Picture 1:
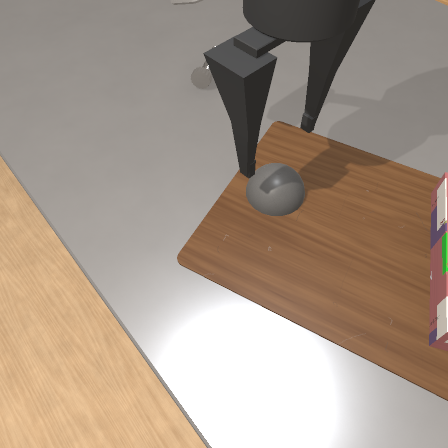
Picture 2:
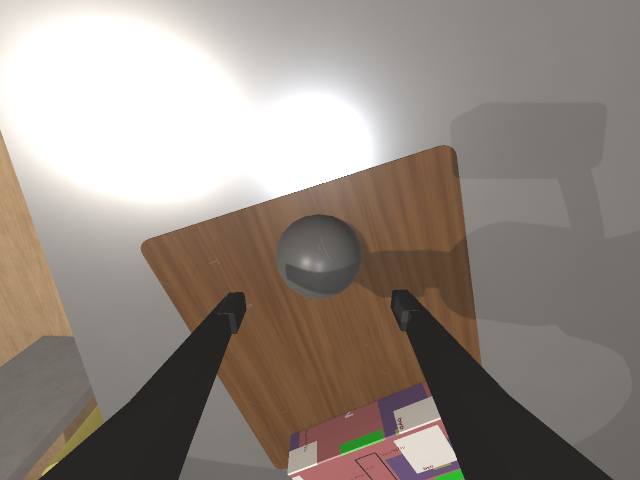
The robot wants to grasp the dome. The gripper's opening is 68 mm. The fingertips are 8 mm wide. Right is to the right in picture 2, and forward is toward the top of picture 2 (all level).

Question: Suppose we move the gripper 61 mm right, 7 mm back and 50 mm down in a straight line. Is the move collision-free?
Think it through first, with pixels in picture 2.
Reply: Path of the gripper's tip: (318, 300) to (411, 264)
Height above the table: 55 mm to 5 mm
After 44 mm, a finger hits the dome at (316, 272).
Answer: No.
